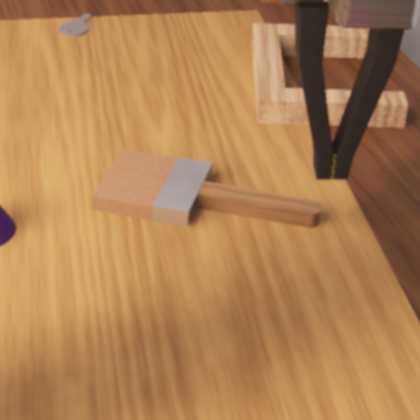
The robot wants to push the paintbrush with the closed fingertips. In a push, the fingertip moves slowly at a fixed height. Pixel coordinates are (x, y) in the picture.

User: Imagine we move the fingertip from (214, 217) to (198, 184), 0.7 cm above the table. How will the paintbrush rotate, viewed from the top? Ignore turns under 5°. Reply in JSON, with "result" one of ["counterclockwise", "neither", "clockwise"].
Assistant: {"result": "counterclockwise"}
